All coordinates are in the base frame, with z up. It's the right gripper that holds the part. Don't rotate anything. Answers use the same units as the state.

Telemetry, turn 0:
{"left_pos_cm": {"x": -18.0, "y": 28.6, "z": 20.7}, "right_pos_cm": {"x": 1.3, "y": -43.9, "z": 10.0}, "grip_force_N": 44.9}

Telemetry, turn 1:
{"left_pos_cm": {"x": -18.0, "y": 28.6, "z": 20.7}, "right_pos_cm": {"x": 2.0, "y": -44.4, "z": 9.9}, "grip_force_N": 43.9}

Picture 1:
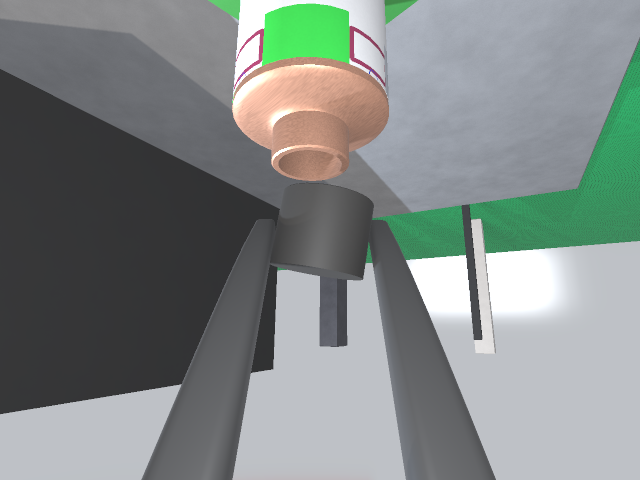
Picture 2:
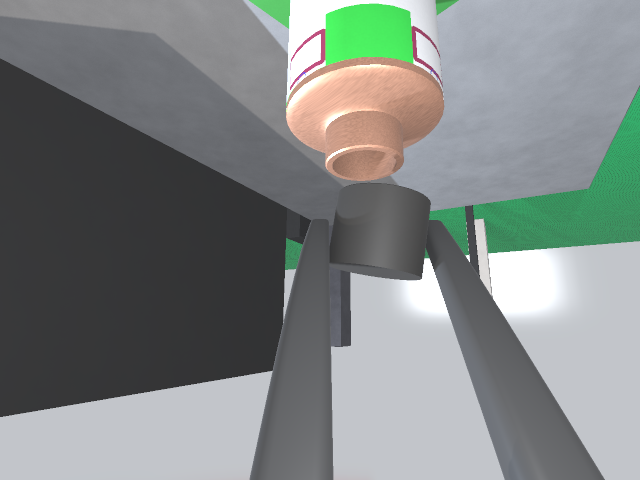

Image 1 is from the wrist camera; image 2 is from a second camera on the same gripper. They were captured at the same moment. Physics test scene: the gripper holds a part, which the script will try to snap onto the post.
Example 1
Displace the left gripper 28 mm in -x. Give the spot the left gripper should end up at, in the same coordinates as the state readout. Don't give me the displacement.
{"x": -20.8, "y": 28.6, "z": 20.7}
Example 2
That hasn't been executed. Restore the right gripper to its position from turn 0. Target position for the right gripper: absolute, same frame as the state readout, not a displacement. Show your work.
Now at {"x": 2.0, "y": -44.4, "z": 9.9}
Move by {"x": -0.7, "y": 0.5, "z": 0.1}
x: 2.0 - 0.7 = 1.3
y: -44.4 + 0.5 = -43.9
z: 9.9 + 0.1 = 10.0
Answer: {"x": 1.3, "y": -43.9, "z": 10.0}
